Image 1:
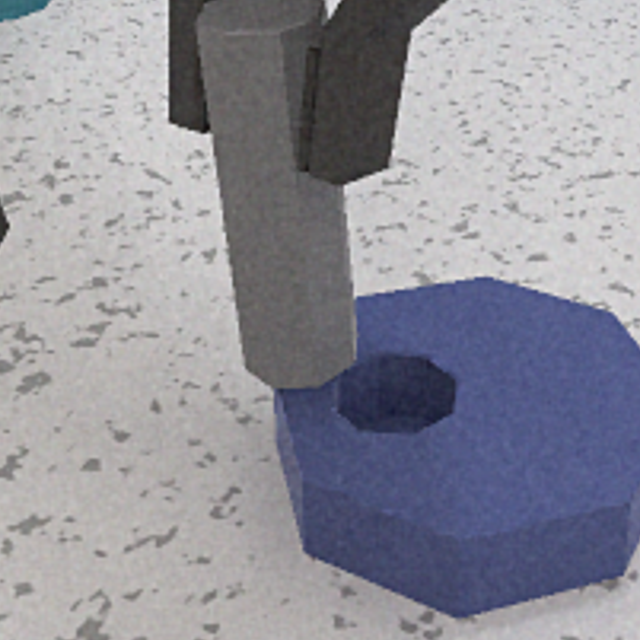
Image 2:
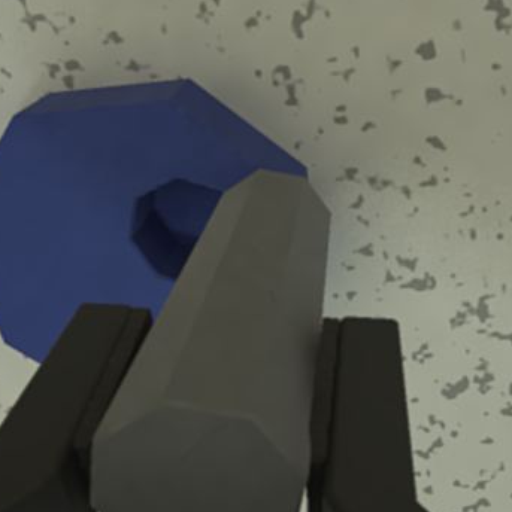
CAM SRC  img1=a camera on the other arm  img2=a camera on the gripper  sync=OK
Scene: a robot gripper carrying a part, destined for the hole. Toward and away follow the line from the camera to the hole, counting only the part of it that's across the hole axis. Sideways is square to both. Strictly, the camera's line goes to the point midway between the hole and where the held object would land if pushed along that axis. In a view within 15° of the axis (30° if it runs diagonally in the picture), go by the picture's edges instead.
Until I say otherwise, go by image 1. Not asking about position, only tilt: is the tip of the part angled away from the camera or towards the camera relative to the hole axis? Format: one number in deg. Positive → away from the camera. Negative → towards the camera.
2
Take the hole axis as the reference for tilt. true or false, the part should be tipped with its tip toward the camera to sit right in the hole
true
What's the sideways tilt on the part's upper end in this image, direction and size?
Left, 4°
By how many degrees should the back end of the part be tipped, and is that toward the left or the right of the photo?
4°, toward the right.
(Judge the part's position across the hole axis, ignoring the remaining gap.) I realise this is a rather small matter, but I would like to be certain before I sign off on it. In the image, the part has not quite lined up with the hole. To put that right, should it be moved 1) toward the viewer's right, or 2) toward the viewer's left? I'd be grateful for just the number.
1
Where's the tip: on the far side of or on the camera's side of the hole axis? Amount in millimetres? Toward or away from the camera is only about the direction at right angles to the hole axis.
8.5 mm to the far side
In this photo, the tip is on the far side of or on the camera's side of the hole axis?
far side
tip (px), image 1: (302, 353)
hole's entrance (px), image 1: (394, 390)
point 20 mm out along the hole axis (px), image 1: (395, 312)
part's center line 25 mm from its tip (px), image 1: (291, 258)
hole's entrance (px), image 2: (189, 235)
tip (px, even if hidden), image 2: (274, 223)
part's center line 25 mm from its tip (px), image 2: (260, 271)
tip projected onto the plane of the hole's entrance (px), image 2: (277, 214)
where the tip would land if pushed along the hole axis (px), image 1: (303, 370)
